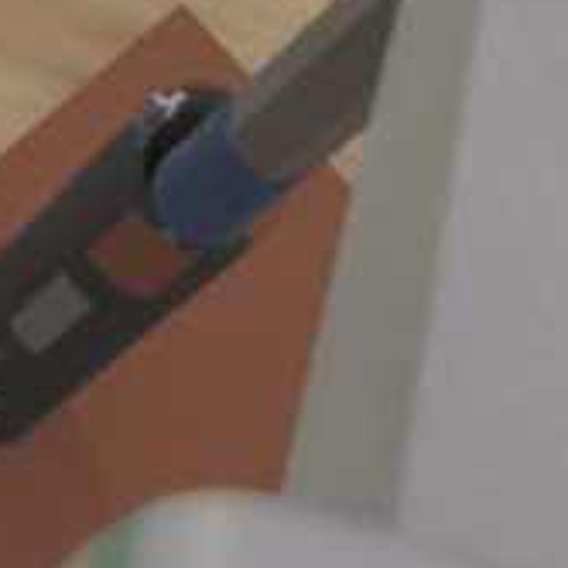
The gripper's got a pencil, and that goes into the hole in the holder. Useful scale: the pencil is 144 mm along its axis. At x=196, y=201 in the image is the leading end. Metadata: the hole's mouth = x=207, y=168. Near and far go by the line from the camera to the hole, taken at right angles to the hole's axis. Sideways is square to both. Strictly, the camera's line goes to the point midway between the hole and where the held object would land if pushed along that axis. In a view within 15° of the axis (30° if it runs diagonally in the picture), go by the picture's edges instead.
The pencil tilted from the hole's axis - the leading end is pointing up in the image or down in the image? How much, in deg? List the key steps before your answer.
Leading end at x=196, y=201
30 mm back along its center line: x=368, y=48
If it were straight, that would be at x=368, y=48
The difference has a component of 0.0 px up in the image
At about 14.36 px/mm, that's 0.0 / 14.36 = 0.0 mm
Its tail end leans asin(0.0 / 30) = 0° that way
Answer: 0°
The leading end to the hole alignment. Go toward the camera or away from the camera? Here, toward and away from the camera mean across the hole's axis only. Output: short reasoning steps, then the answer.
Leading end at x=196, y=201, hole at x=207, y=168
Gap along the axis ≈ 1.2 mm
Pushed straight in, it lands at x=190, y=207
Its miss has a component of 38.3 px toward the camera
Scale that way ≈ 11.24 px/mm
Offset = 38.3 / 11.24 = 3.4 mm
Answer: Away
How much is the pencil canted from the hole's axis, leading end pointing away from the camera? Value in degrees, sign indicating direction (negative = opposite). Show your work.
If it were straight, the pencil would be seen about 31° from end-on
It's seen about 31° from end-on
Its tail end leans 31 - 31 = 0°
Answer: 0
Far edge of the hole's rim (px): x=249, y=131
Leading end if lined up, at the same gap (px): x=213, y=162
